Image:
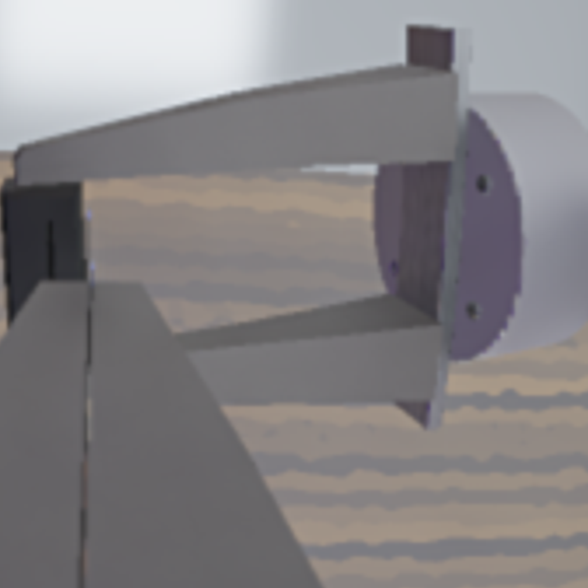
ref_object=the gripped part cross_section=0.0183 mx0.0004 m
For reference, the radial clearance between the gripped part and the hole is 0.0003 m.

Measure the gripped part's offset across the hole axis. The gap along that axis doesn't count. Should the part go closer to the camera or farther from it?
Farther

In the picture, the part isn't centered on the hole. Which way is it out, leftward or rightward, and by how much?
Rightward, 8.2 mm

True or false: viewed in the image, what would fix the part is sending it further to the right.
False

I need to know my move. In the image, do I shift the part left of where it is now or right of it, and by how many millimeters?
Left of it, 8.2 mm
